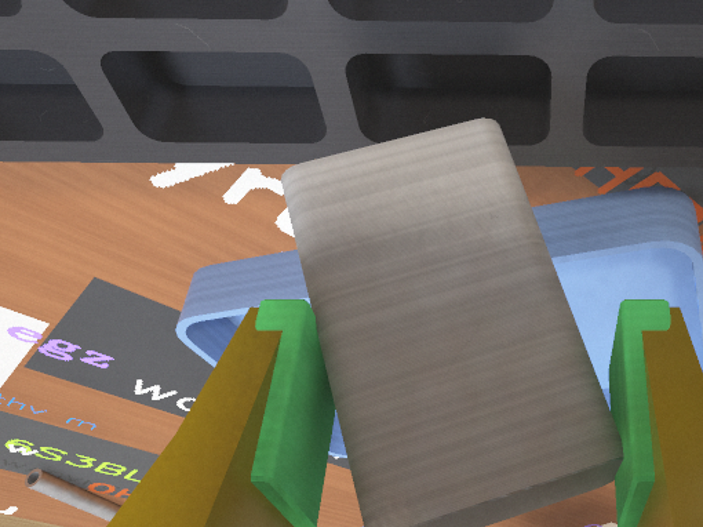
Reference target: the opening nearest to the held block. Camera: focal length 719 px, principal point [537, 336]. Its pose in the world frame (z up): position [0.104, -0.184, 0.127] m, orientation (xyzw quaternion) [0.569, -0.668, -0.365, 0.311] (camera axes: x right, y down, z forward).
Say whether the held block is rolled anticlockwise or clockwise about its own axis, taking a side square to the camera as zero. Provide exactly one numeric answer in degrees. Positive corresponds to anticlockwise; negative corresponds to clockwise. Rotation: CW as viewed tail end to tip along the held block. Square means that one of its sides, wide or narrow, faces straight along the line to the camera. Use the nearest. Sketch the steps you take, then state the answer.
Across its tip, its midline runs from [292, 204] to [500, 150]
Square to the camera, that would run from [293, 206] to [500, 148]
So it's rolled about 2° clockwise
Answer: -2
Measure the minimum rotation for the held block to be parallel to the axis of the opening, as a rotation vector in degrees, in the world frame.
[-17, 13, 0]
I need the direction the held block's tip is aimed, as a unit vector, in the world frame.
[0.22, 0.29, -0.93]
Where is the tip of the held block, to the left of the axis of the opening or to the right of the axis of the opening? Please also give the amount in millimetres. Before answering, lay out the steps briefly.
Tip at [398, 176], opening at [451, 102]
Gap along the axis ≈ 21.3 mm
Pushed straight in, it lands at [411, 91]
Its miss has a component of 41.8 px to the left
Scale that way ≈ 5.59 px/mm
Offset = 41.8 / 5.59 = 7.5 mm
Answer: 7.5 mm left
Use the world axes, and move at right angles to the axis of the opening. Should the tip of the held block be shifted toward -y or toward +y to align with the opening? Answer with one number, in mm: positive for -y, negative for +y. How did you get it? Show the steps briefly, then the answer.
Move to the right ≈ 7.5 mm, along [-0.37, -0.93, 0.00]
Move away from the viewer ≈ 0.8 mm, along [-0.93, 0.37, 0.00]
y: 7.5 × -0.93 + 0.8 × 0.37 = -6.7 mm
Answer: 6.7
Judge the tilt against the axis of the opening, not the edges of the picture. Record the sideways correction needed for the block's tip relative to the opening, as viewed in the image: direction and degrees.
Right, 20°
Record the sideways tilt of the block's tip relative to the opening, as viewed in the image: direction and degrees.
Left, 20°
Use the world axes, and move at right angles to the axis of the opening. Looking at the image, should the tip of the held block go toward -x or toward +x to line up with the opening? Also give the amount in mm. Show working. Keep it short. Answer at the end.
Move to the right ≈ 7.5 mm, along [-0.37, -0.93, 0.00]
Move away from the viewer ≈ 0.8 mm, along [-0.93, 0.37, 0.00]
x: 7.5 × -0.37 + 0.8 × -0.93 = -3.5 mm
Answer: 3.5 mm -x
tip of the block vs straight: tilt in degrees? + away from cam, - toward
-6°
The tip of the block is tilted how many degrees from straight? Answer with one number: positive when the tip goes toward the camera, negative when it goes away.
+6°
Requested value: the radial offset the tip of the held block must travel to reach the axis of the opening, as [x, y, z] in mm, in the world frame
[-3.5, -6.7, 0.0]
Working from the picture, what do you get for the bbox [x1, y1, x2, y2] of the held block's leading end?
[273, 112, 501, 234]
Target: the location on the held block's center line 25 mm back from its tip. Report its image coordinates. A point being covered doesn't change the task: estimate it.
[439, 307]
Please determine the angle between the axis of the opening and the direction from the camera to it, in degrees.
40
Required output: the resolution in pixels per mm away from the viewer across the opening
4.4
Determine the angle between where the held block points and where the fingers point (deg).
21
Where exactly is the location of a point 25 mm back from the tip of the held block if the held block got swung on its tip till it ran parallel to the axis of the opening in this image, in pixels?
[381, 300]
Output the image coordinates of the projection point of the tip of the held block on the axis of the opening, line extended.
[443, 187]
